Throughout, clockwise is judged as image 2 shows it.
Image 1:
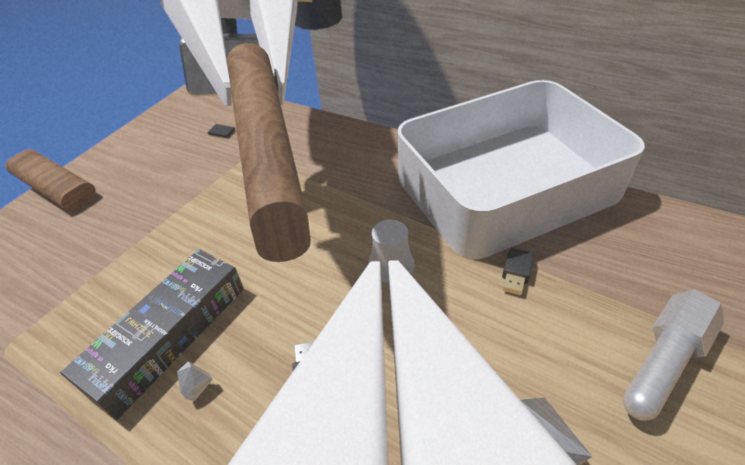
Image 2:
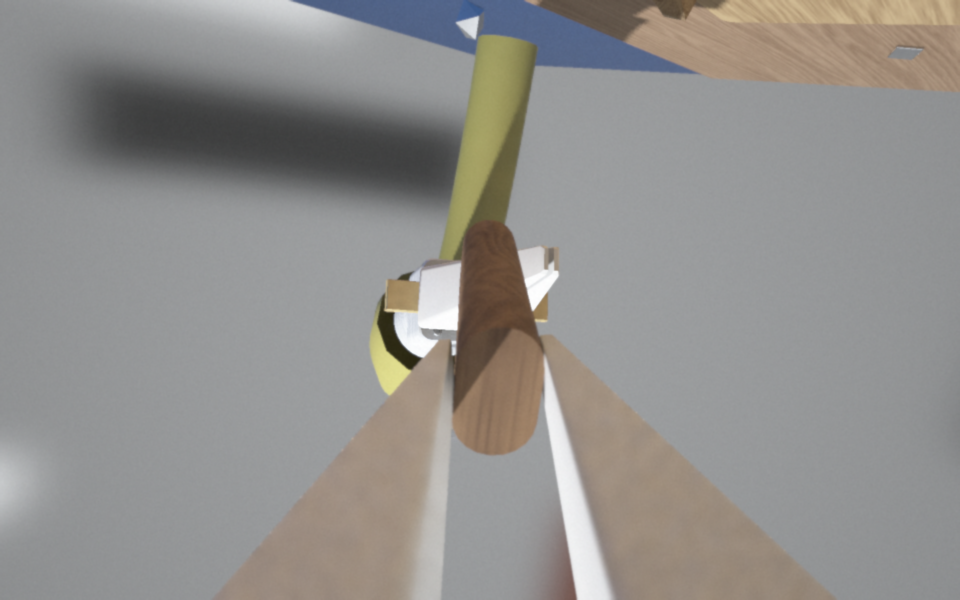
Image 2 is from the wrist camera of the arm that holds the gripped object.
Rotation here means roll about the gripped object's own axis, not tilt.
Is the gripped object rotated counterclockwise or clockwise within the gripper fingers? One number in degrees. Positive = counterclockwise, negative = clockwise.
-8.8
